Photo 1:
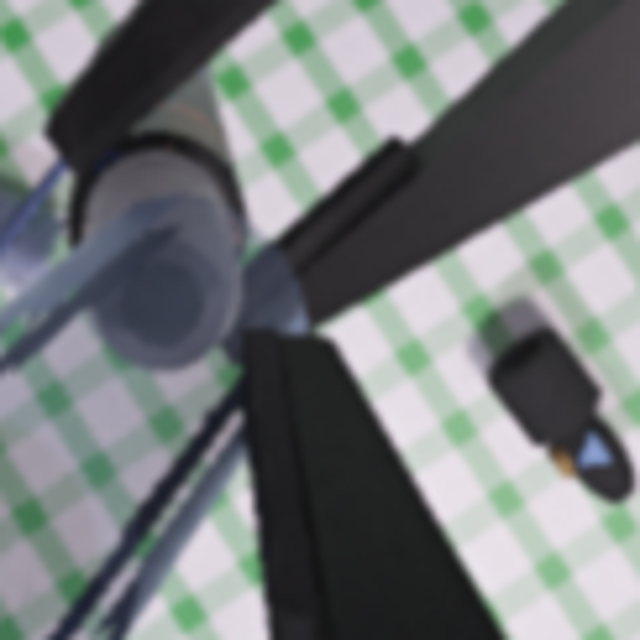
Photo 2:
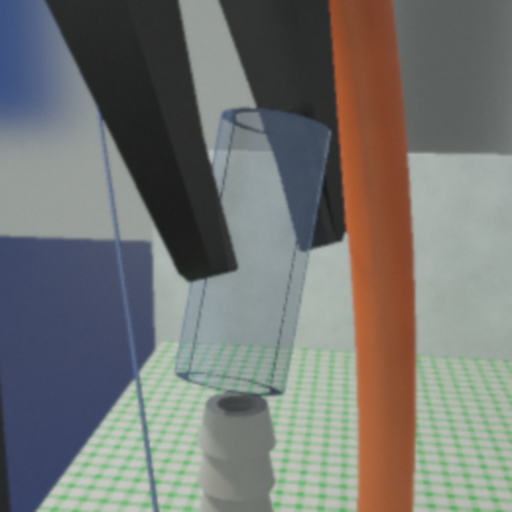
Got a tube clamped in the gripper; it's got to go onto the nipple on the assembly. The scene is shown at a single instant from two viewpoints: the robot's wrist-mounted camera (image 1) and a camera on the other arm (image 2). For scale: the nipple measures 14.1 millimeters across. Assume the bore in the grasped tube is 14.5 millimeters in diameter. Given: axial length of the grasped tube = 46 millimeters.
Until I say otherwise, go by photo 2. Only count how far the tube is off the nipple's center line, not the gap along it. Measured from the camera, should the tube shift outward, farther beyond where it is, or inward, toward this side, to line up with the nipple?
Outward
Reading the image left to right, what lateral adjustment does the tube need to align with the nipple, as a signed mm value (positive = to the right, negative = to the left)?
+1.4 mm
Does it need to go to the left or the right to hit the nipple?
right
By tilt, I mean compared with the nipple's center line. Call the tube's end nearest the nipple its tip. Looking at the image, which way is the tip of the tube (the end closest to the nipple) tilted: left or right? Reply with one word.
left
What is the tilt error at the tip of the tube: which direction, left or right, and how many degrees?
Left, 10°
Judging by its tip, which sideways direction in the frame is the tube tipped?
Left
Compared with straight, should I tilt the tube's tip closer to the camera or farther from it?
Farther from the camera.
